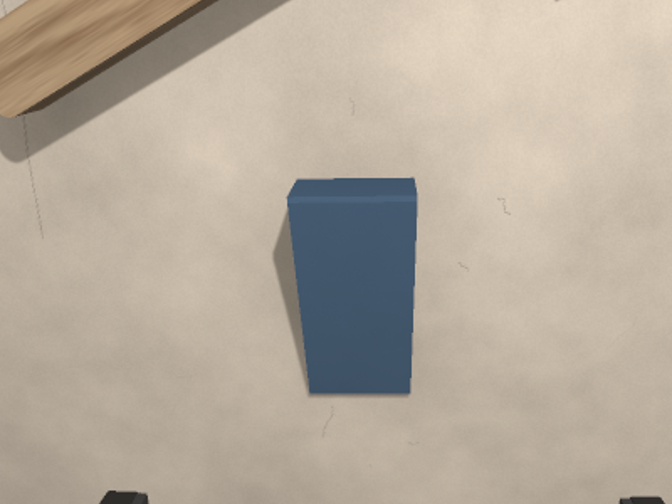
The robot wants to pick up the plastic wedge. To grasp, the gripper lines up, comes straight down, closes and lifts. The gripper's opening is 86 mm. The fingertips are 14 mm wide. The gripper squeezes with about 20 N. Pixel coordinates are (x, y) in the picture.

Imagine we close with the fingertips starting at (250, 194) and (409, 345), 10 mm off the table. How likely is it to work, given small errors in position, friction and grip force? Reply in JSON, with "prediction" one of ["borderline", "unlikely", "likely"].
{"prediction": "unlikely"}
